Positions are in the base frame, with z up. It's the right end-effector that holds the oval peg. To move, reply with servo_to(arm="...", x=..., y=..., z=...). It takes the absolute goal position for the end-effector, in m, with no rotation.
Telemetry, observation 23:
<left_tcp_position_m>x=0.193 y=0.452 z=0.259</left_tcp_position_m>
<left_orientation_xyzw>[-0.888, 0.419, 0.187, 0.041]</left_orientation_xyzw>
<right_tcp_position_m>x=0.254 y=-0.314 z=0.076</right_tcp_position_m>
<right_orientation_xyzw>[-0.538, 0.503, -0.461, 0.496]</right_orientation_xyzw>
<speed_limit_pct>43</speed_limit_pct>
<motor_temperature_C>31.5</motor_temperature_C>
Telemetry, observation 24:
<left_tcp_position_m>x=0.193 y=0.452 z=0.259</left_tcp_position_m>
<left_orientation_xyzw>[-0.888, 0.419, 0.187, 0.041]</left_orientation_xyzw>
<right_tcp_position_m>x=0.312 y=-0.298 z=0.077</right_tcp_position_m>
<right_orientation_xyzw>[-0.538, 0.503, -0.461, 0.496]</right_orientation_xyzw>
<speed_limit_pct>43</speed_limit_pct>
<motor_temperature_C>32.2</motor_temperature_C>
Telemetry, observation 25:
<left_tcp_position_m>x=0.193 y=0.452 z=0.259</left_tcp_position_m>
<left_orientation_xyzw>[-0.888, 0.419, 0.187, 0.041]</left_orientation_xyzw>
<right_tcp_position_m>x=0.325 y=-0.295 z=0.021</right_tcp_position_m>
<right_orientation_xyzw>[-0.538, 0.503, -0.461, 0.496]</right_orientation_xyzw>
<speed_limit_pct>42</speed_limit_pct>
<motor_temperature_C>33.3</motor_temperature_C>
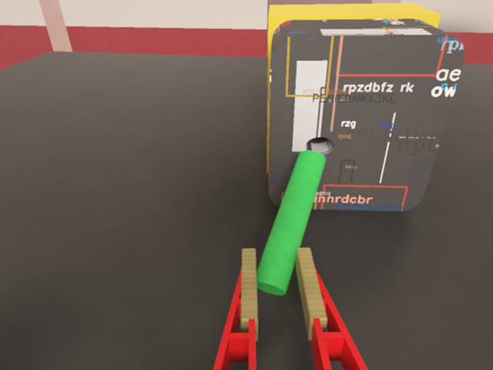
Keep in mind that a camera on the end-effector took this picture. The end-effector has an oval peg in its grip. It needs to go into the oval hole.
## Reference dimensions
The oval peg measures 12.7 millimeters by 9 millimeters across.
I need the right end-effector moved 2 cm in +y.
servo_to(arm="right", x=0.325, y=-0.275, z=0.021)
